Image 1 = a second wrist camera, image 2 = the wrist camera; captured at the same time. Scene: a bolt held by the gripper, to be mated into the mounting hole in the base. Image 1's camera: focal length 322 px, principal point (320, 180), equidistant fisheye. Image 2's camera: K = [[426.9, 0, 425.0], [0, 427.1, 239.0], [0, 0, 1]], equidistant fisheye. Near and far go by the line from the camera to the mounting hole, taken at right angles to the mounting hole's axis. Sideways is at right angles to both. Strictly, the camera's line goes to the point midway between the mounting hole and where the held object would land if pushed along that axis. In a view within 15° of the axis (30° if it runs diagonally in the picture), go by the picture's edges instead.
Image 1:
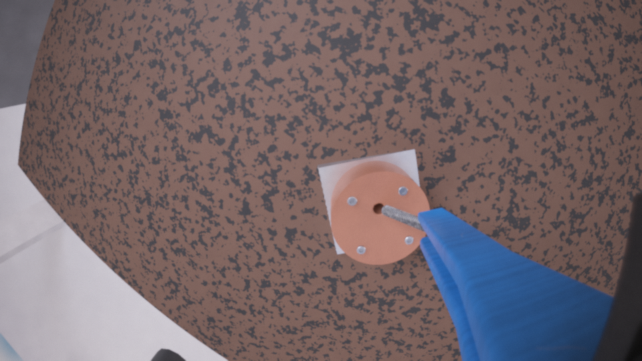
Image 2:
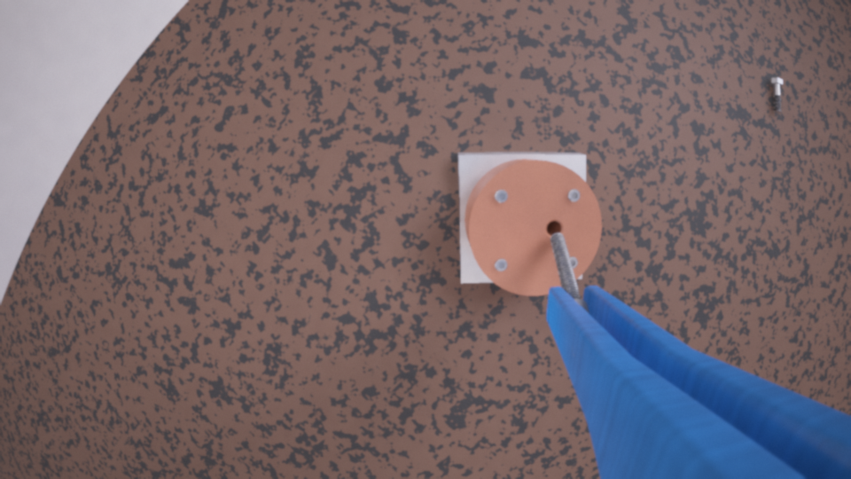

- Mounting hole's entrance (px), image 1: (379, 209)
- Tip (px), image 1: (385, 210)
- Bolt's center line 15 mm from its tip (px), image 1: (403, 217)
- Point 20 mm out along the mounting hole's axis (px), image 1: (384, 223)
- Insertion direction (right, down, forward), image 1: [0.03, -0.27, 0.96]
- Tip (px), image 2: (557, 237)
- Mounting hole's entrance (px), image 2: (554, 229)
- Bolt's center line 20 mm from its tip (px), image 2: (566, 272)
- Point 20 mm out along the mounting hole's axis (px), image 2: (568, 238)
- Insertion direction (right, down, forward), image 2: [0.03, -0.20, 0.98]
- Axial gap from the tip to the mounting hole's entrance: 3.5 mm
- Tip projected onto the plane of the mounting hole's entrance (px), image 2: (554, 236)
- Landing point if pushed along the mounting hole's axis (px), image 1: (384, 207)
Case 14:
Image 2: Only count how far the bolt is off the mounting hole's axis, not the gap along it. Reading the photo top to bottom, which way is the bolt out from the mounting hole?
Toward the bottom
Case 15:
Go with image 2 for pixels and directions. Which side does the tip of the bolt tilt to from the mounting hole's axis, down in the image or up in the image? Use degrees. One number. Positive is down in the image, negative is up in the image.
-30
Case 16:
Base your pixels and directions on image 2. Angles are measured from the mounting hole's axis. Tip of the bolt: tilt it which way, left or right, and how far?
2° to the left
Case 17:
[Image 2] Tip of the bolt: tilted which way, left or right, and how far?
2° to the right
